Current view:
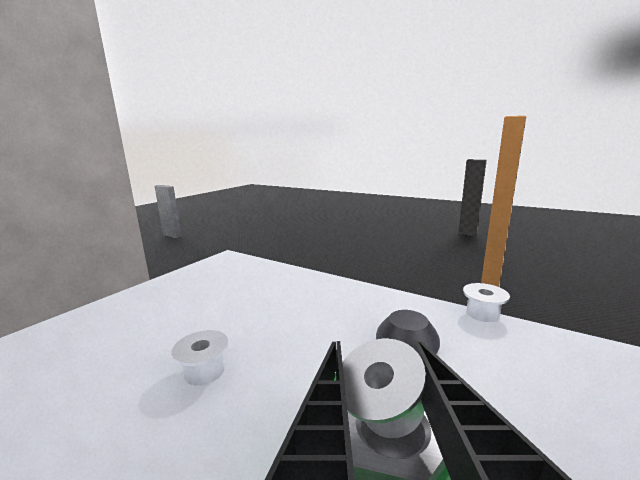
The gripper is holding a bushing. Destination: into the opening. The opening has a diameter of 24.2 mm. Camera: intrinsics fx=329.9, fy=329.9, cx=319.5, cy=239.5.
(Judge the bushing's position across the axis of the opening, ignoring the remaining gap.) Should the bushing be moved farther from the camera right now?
No
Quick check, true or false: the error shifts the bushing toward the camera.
False
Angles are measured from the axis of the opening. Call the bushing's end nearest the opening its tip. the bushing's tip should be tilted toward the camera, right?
yes
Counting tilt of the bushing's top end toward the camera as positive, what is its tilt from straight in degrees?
16.4°
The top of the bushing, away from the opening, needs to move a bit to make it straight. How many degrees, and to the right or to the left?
16.5° to the right
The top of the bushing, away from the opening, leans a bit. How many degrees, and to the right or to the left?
16.5° to the left
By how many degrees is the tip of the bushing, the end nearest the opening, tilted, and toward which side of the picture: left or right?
16.5° to the right
